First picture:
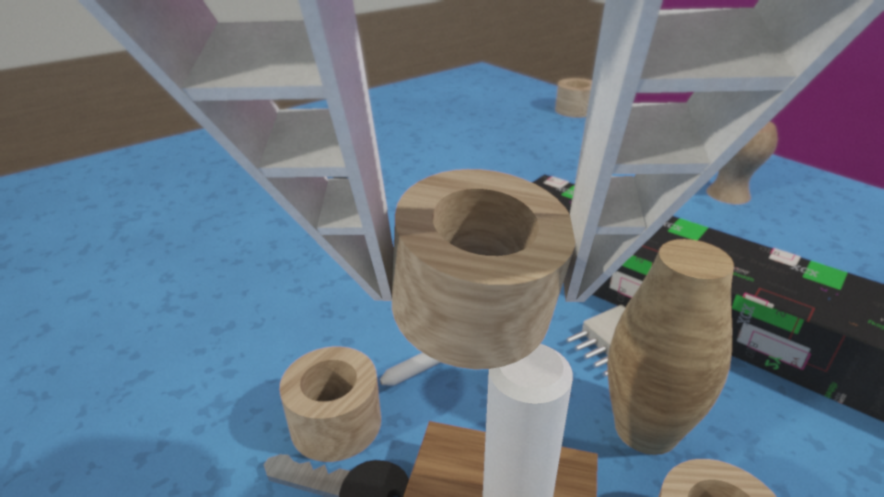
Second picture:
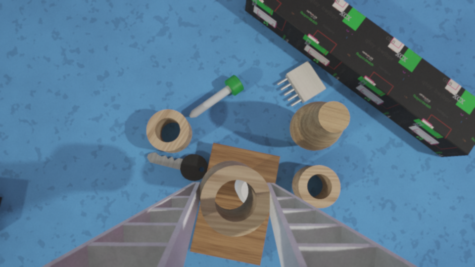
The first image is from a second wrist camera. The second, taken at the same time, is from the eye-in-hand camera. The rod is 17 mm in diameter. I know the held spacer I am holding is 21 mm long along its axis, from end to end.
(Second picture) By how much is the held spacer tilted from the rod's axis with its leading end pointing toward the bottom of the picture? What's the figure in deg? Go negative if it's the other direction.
-8
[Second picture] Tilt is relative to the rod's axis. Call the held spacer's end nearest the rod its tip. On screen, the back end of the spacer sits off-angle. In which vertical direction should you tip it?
Up
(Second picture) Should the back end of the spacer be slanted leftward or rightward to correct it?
It should be slanted leftward.
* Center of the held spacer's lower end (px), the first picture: [470, 305]
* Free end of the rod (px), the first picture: [531, 364]
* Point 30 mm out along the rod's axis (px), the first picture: [544, 240]
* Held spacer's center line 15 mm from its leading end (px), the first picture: [481, 246]
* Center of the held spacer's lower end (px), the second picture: [230, 191]
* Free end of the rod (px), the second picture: [253, 190]
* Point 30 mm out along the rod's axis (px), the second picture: [259, 194]
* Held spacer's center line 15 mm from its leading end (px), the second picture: [234, 197]
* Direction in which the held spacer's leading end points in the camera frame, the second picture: [-0.14, -0.01, 0.99]
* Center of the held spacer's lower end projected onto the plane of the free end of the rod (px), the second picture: [230, 189]
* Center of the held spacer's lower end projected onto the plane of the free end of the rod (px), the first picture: [469, 360]
